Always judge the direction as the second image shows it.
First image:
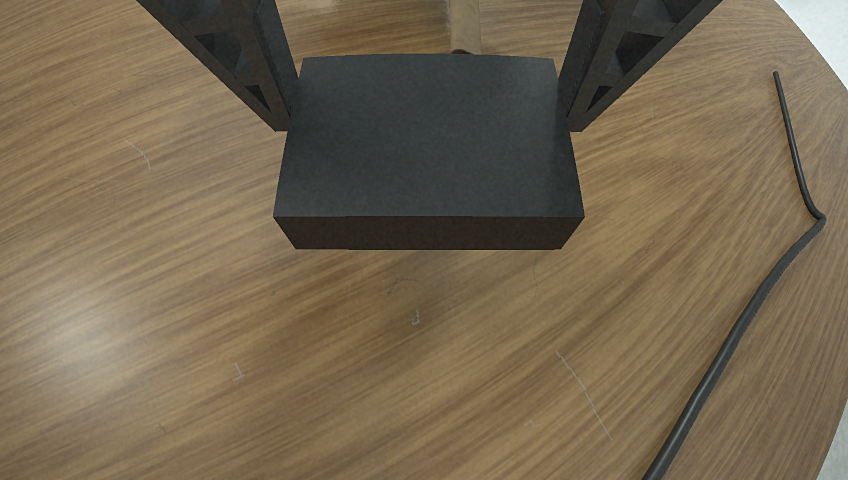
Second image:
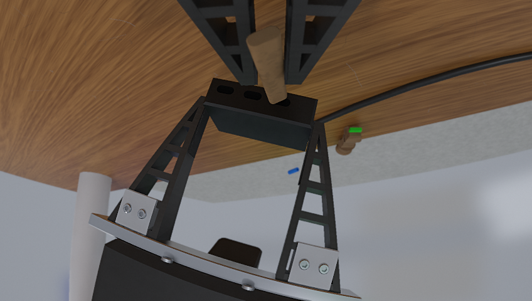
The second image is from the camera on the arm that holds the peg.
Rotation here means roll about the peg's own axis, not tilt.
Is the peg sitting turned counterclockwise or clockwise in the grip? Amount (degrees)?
Counterclockwise, 22.8°
